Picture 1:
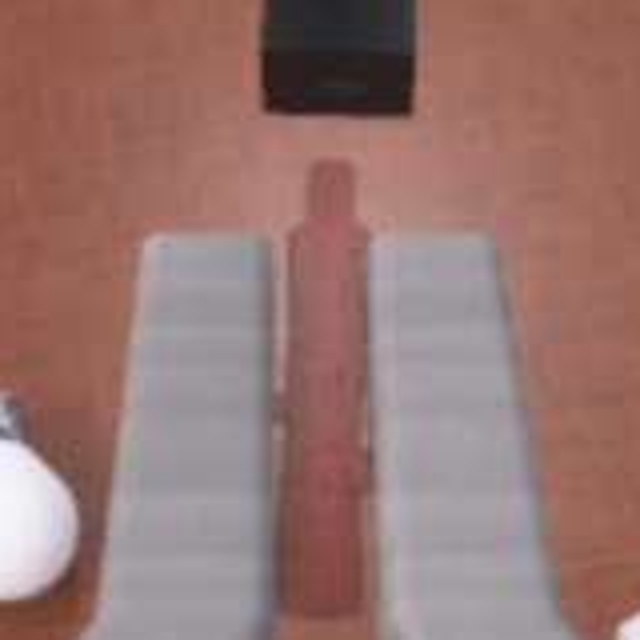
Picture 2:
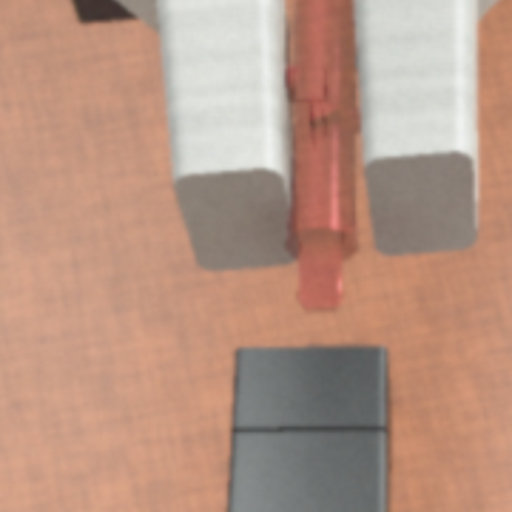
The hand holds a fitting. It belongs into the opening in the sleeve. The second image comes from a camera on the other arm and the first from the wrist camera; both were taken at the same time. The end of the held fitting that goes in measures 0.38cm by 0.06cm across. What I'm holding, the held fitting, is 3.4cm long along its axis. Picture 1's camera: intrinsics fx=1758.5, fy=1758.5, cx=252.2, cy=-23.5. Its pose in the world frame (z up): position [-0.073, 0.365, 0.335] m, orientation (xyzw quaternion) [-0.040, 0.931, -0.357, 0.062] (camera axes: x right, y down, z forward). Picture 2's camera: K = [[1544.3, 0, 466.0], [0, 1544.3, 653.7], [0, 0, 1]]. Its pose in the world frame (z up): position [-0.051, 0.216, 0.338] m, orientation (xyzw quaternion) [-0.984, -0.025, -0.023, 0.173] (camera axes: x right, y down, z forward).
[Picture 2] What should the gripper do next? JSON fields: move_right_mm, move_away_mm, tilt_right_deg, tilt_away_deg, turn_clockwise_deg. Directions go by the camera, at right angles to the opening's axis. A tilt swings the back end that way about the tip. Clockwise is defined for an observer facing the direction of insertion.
{"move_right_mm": -0.2, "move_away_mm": -0.2, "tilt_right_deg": 0, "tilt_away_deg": 0, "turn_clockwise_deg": 0}
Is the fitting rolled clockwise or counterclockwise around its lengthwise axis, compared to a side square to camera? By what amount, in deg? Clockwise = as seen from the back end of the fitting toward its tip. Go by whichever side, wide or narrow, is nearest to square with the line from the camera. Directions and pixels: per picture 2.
6° clockwise
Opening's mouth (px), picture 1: (337, 84)
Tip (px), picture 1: (332, 161)
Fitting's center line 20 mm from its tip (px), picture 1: (323, 406)
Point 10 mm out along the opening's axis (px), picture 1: (333, 194)
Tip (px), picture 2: (319, 309)
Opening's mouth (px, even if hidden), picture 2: (315, 378)
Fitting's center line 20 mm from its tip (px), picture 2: (324, 123)
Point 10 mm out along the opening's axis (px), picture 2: (318, 278)
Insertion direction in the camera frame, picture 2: [0.01, 0.92, -0.40]
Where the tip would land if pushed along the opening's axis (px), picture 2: (317, 379)
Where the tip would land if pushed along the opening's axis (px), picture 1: (335, 86)
